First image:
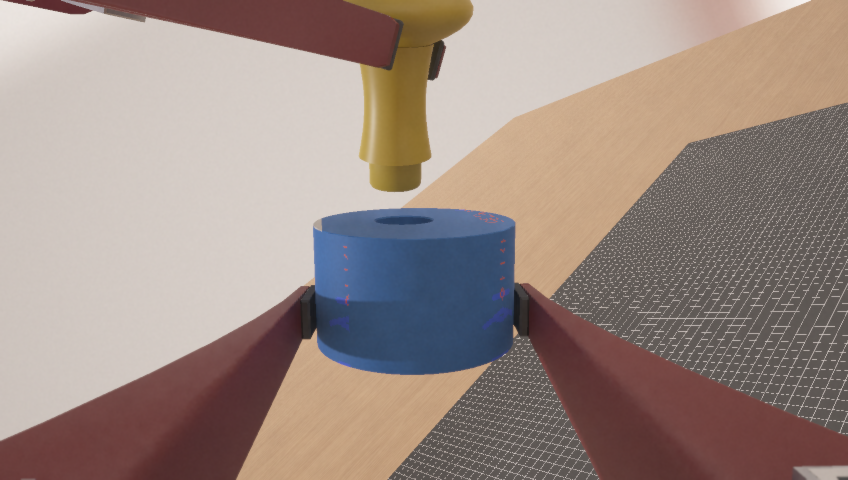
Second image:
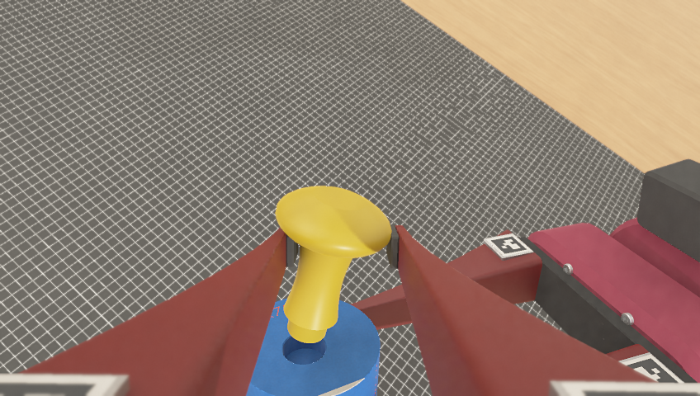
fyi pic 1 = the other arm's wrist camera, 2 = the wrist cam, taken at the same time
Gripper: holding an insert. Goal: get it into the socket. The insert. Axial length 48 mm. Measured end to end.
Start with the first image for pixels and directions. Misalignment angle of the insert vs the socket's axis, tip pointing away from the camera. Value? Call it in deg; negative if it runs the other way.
13
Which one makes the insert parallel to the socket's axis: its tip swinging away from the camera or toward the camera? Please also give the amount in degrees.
toward, 13 degrees
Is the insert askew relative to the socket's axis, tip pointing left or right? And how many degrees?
left, 1 degree
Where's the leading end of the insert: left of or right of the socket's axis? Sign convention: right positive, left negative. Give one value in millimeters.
-2.0
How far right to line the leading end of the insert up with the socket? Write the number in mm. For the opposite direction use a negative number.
2.0
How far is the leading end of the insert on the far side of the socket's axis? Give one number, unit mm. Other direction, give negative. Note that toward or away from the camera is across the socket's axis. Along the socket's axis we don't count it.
-0.3
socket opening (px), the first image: (404, 219)
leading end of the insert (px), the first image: (395, 184)
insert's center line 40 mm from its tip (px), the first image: (394, 11)
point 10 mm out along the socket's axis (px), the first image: (403, 179)
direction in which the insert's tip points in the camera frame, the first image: [-0.01, 0.92, 0.39]
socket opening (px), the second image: (304, 347)
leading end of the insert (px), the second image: (306, 330)
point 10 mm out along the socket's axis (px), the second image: (303, 324)
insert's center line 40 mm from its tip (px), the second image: (333, 221)
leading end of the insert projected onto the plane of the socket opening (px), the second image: (306, 351)
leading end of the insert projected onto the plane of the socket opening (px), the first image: (395, 220)
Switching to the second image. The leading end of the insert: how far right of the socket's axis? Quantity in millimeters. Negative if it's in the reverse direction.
0.8
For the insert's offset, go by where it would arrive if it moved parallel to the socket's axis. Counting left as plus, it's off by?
-0.8 mm
